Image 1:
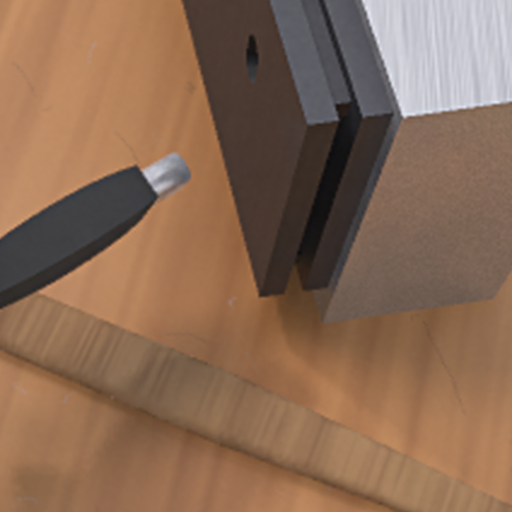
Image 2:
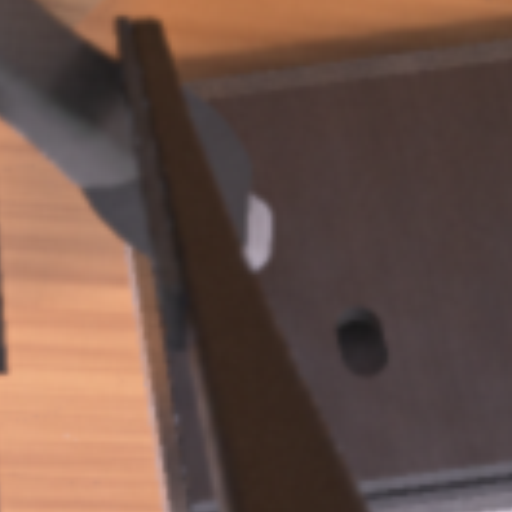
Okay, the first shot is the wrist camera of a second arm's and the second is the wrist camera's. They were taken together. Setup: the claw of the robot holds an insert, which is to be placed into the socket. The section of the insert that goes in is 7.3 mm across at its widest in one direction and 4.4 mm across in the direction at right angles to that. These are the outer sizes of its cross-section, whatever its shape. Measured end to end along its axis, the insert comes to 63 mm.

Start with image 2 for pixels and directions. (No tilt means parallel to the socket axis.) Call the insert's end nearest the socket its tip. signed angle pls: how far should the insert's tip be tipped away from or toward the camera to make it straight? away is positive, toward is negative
-10°
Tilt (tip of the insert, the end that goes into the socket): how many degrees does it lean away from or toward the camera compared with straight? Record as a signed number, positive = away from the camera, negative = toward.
10°
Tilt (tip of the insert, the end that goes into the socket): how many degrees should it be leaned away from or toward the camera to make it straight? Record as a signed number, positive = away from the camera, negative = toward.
-10°
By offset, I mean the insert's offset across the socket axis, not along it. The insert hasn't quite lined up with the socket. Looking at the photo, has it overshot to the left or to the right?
It has overshot to the left.
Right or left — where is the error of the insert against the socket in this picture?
Left
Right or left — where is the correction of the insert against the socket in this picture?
Right
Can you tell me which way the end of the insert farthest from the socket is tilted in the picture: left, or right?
Left
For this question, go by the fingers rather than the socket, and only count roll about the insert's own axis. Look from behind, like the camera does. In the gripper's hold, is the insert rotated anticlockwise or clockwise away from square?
It's rotated clockwise by 14 degrees.
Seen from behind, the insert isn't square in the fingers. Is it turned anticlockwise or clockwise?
clockwise
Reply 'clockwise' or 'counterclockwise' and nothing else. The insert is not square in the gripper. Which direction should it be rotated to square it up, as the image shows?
counterclockwise
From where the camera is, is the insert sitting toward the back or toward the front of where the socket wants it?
back
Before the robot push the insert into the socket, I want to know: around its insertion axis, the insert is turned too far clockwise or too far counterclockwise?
Too far clockwise
